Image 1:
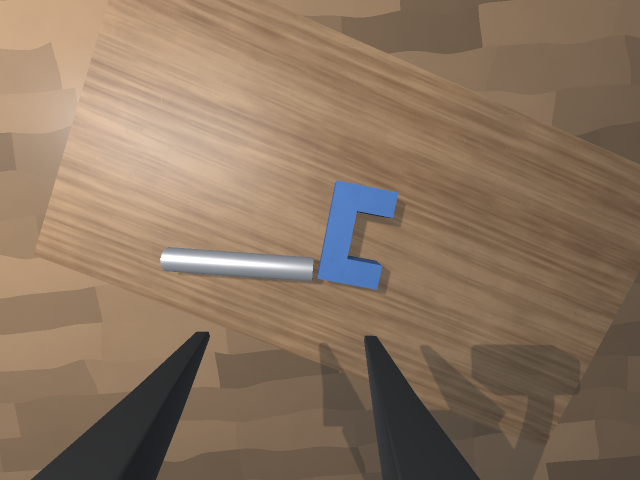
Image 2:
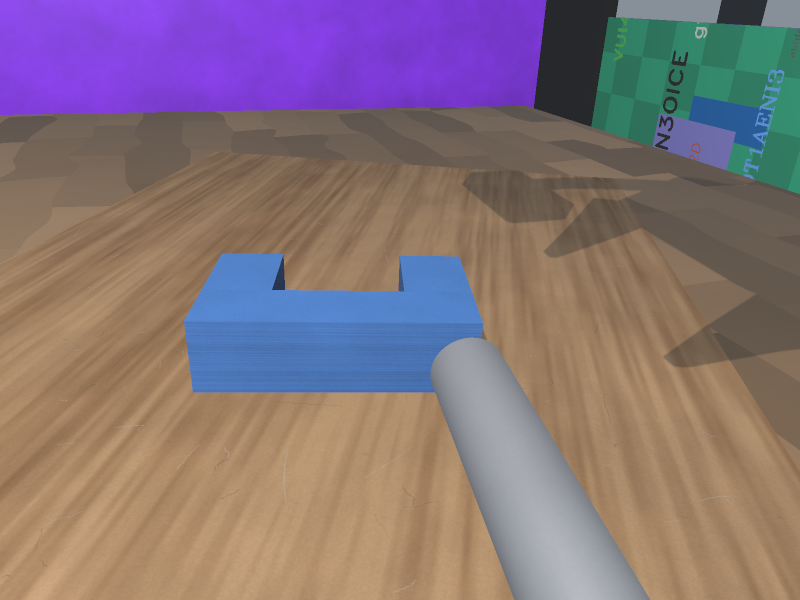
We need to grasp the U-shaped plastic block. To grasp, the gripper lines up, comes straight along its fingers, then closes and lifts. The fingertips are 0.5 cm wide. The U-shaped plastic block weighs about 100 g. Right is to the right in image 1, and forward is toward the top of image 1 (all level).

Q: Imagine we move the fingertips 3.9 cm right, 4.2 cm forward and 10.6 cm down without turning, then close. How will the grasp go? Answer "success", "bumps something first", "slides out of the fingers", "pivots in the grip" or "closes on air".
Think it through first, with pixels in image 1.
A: Open fingertips: (295, 239) and (385, 241)
Their height above the table: 3.1 cm
Way in: clear.
Between the pads: nothing. They close 0.3 cm short of it.
Answer: closes on air

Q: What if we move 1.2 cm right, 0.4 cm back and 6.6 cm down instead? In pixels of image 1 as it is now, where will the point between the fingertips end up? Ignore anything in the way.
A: (311, 301)

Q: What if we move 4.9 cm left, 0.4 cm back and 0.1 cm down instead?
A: (199, 341)
